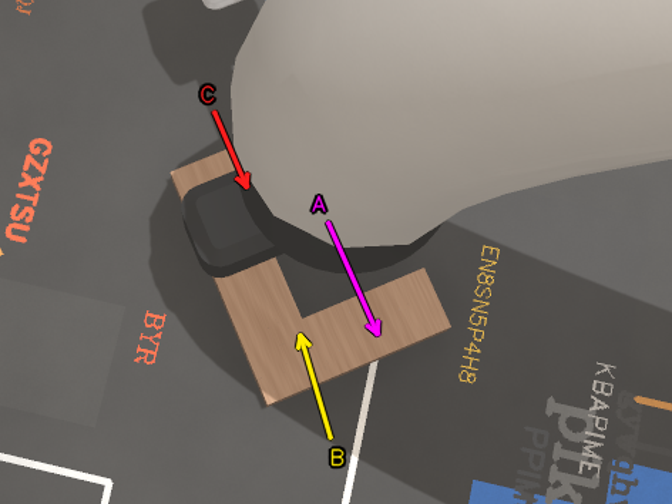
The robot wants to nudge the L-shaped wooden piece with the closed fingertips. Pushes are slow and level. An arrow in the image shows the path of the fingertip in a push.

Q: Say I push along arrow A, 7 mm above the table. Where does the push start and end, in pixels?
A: From (328, 222) to (377, 334)

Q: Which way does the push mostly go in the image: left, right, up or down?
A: down

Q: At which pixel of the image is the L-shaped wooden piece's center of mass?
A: (291, 293)

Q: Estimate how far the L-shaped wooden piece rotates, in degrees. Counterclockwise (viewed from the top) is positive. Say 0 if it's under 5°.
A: -18
